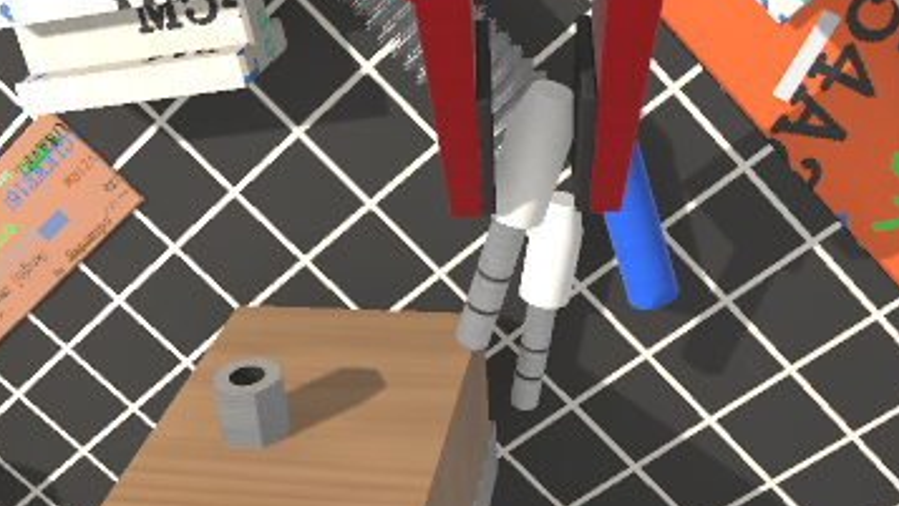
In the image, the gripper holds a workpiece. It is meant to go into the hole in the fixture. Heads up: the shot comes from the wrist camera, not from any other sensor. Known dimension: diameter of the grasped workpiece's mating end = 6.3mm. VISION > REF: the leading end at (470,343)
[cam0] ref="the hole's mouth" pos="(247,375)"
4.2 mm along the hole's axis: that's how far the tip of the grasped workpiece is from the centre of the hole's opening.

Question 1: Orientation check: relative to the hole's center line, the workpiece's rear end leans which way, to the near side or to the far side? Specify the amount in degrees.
9° to the near side

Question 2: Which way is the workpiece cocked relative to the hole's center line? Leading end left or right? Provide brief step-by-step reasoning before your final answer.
Leading end at (470,343)
50 mm back along its center line: (546,110)
If it were straight, that would be at (454,90)
The difference has a component of 84.4 px right
At about 5.9 px/mm, that's 84.4 / 5.9 = 14.3 mm
Its rear end leans asin(14.3 / 50) = 17° that way, so its leading end points left
=> left

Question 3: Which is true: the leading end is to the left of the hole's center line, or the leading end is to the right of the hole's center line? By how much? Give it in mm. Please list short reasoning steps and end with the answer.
Leading end at (470,343), hole at (247,375)
Gap along the axis ≈ 4.2 mm
Pushed straight in, it lands at (471,361)
Its miss has a component of 225.1 px right
Scale that way ≈ 5.28 px/mm
Offset = 225.1 / 5.28 = 42.6 mm
=> 42.6 mm right
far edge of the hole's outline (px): (247,366)
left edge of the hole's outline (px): (228,378)
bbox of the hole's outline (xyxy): [228, 366, 265, 386]
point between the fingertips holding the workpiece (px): (533,174)
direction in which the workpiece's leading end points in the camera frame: [-0.24, 0.82, 0.52]
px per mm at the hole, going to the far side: 2.8
